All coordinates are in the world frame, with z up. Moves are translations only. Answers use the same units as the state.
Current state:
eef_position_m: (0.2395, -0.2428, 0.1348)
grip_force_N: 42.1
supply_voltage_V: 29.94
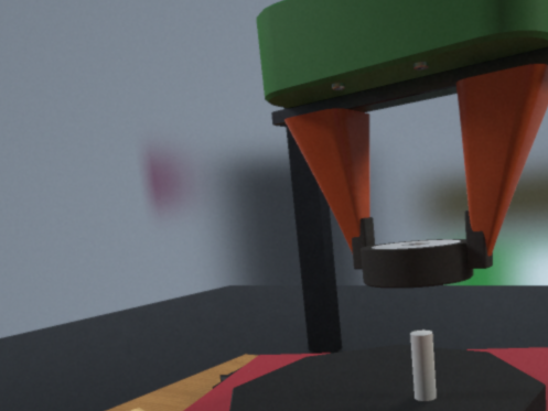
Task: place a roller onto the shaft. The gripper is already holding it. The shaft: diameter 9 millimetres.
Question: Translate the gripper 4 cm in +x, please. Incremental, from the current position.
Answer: (0.0400, 0.0000, 0.0000)
